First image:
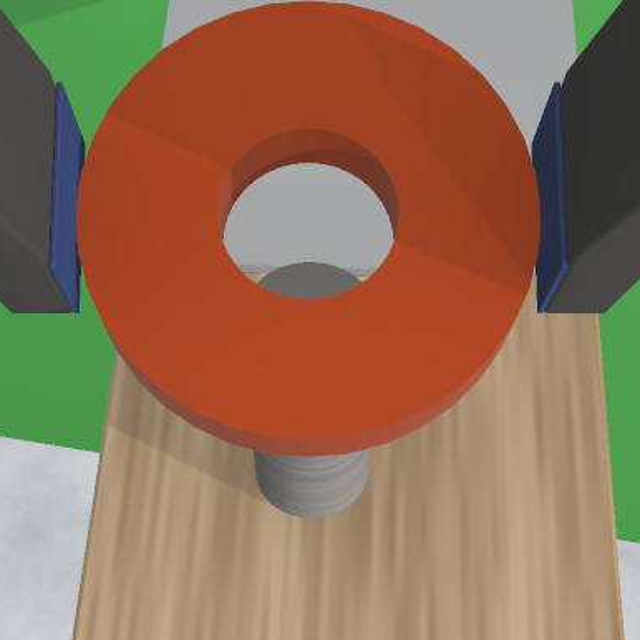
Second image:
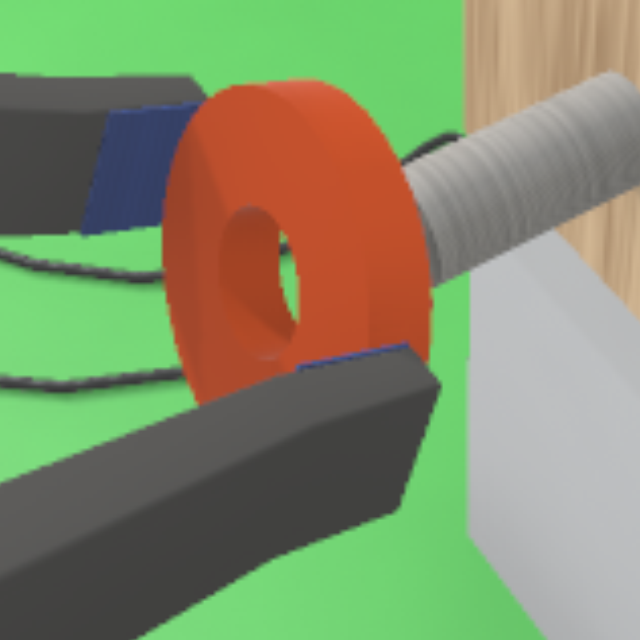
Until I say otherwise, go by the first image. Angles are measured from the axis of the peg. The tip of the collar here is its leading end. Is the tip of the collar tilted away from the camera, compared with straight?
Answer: Yes
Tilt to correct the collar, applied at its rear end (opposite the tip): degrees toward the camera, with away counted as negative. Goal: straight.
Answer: -20.5°
